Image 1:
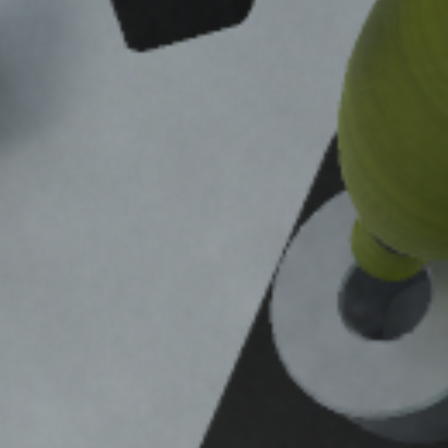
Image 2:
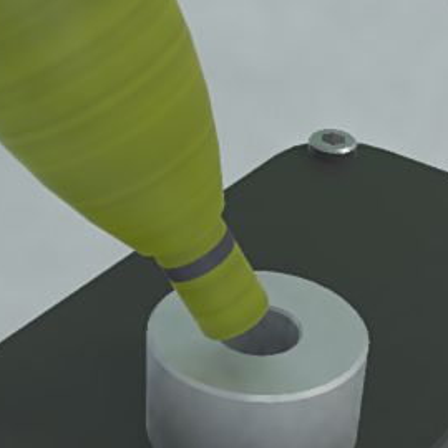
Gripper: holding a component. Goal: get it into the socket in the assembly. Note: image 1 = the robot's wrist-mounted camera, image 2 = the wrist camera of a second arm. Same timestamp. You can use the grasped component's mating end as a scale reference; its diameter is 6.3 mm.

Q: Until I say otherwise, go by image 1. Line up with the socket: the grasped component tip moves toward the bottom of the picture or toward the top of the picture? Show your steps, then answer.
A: Tip at (390, 242), socket at (385, 294)
Gap along the axis ≈ 3.2 mm
Pushed straight in, it lands at (404, 253)
Its miss has a component of 38.1 px toward the top of the picture
Scale that way ≈ 12.49 px/mm
Offset = 38.1 / 12.49 = 3.1 mm
=> Down
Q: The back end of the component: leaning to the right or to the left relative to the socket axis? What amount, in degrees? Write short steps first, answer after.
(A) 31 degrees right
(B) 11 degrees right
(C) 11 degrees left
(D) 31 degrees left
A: Tip at (390, 242)
10 mm back along its center line: (420, 197)
If it were straight, that would be at (344, 204)
The difference has a component of 69.8 px to the right
At about 13.67 px/mm, that's 69.8 / 13.67 = 5.1 mm
Its back end leans asin(5.1 / 10) = 31° that way, so its tip points to the left
=> A
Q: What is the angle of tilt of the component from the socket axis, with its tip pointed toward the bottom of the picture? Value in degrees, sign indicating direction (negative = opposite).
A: 0
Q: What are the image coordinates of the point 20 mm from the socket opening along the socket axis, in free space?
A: (288, 223)
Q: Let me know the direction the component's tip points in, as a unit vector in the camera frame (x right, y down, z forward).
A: [0.02, 0.13, 0.99]
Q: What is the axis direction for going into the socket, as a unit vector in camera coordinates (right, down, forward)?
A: [0.53, 0.11, 0.84]
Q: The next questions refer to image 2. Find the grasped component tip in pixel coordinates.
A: (236, 317)
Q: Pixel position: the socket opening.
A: (258, 329)
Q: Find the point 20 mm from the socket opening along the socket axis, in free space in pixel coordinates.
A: (273, 122)
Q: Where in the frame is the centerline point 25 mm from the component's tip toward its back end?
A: (81, 63)
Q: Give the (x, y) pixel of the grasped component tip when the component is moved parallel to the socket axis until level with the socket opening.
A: (235, 347)
